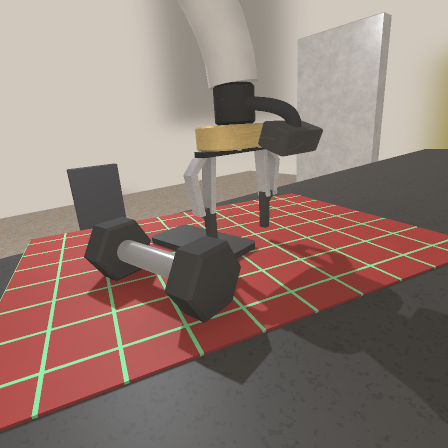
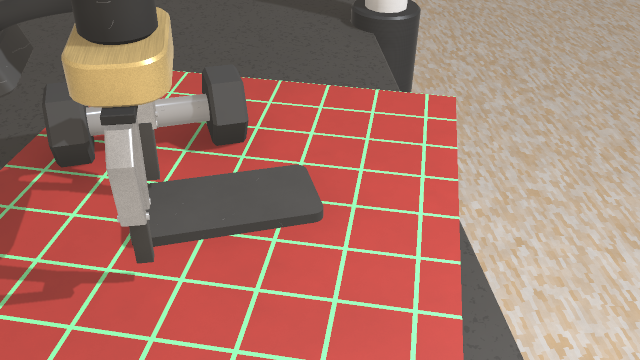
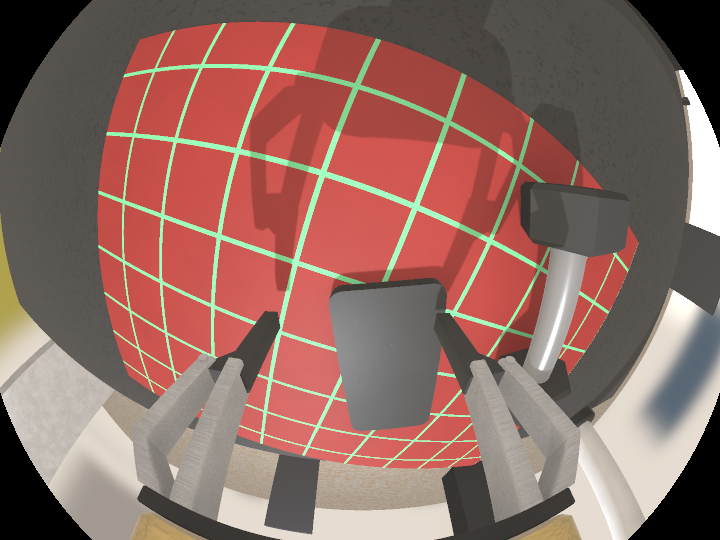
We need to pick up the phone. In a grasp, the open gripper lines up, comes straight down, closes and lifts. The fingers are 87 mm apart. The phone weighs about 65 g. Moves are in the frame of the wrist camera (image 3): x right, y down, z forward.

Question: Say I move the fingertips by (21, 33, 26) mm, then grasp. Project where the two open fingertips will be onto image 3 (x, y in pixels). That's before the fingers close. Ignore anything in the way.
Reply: (324, 360) and (449, 357)

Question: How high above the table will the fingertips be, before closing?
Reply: 5 mm

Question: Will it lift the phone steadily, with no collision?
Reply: Yes.

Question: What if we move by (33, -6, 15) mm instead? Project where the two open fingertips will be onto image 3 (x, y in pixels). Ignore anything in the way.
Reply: (340, 307) and (475, 305)
